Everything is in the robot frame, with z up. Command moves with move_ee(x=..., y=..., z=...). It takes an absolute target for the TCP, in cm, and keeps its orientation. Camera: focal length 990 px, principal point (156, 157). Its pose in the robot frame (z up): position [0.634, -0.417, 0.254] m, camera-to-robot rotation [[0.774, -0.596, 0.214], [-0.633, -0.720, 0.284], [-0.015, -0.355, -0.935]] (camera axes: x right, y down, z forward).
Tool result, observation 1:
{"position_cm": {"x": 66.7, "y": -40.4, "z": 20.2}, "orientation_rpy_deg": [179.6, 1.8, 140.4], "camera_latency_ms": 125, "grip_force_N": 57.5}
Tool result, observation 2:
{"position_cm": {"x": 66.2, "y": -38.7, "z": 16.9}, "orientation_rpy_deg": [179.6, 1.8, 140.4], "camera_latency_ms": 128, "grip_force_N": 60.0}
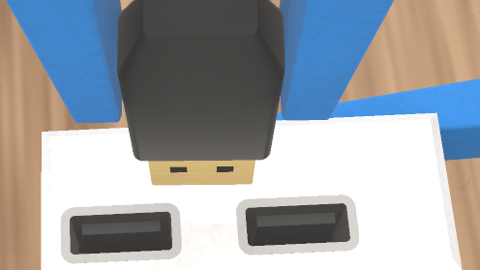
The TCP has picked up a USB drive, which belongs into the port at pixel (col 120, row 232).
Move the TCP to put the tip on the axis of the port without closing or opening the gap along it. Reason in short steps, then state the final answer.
Now at {"x": 66.2, "y": -38.7, "z": 16.9}
Move by {"x": -1.2, "y": 0.1, "z": 0.0}
x: 66.2 - 1.2 = 65.0
y: -38.7 + 0.1 = -38.6
z: 16.9 + 0.0 = 16.9
So: move_ee(x=65.0, y=-38.6, z=16.9)
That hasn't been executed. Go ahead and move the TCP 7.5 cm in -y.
move_ee(x=66.2, y=-46.2, z=16.9)
